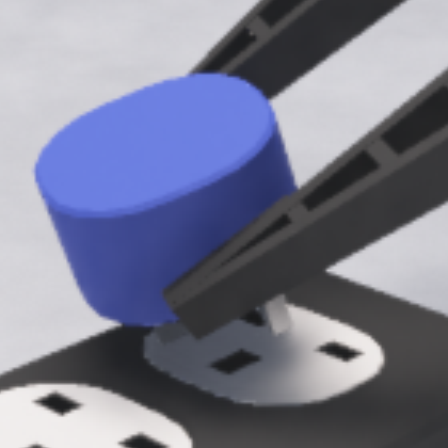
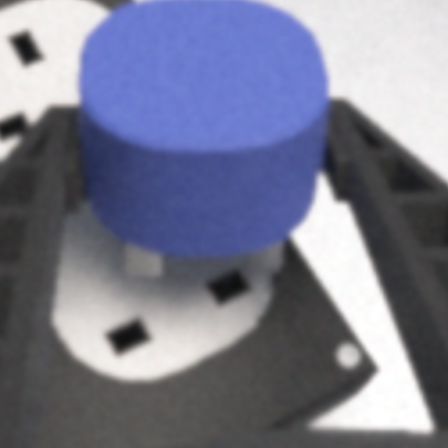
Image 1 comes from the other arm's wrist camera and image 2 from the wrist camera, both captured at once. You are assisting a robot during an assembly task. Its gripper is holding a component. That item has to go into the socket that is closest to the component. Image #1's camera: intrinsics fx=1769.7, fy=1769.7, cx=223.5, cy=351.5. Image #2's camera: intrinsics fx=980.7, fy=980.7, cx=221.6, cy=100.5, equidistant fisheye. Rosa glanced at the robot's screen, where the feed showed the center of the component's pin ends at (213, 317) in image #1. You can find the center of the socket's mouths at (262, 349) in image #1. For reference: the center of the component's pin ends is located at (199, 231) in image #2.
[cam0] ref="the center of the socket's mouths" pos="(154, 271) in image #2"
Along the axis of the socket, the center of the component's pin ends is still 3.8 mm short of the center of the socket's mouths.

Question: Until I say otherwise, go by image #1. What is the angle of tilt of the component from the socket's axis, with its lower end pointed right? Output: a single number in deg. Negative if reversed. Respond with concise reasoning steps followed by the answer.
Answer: Lower end at (213, 317)
30 mm back along its center line: (168, 187)
If it were straight, that would be at (214, 168)
The difference has a component of 45.0 px left
At about 5.49 px/mm, that's 45.0 / 5.49 = 8.2 mm
Its tail end leans asin(8.2 / 30) = 16° that way, so its lower end points right
Answer: 16
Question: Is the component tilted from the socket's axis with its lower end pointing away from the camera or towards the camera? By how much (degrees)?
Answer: away, 11°
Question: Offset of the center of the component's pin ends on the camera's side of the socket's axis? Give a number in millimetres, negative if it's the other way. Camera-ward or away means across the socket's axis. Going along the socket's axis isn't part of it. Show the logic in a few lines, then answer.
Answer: Image #1: lower end at (213, 317), socket at (262, 349)
Image #2: lower end at (199, 231), socket at (154, 271)
Let g be the gap along the axis, d the offset away from image #1's camera, and s the offset to the right in image #1
s ≈ -9.3 mm
In image #1 it looks 5.9 mm out along the axis: 0.9 g + 0.44 d + 0.01 s = 5.9
In image #2 it looks 7.1 mm across the axis (right is positive): 0.99 d - 0.14 s = 7.1
Solving: g = 3.8 mm, d = 5.9 mm
Answer: -5.9
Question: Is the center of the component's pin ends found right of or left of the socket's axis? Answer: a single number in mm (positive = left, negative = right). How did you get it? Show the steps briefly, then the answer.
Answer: Lower end at (213, 317), socket at (262, 349)
Gap along the axis ≈ 3.8 mm
Pushed straight in, it lands at (213, 335)
Its miss has a component of 48.8 px left
Scale that way ≈ 5.26 px/mm
Offset = 48.8 / 5.26 = 9.3 mm
Answer: 9.3
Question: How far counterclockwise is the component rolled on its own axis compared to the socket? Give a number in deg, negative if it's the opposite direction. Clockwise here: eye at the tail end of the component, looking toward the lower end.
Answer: -28
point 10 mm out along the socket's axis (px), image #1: (263, 300)
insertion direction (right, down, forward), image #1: [-0.01, 0.90, 0.44]
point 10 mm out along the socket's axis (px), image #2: (159, 249)
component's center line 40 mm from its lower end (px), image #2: (202, 62)
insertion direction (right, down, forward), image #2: [-0.14, 0.55, 0.83]
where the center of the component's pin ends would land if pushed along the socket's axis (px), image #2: (197, 239)
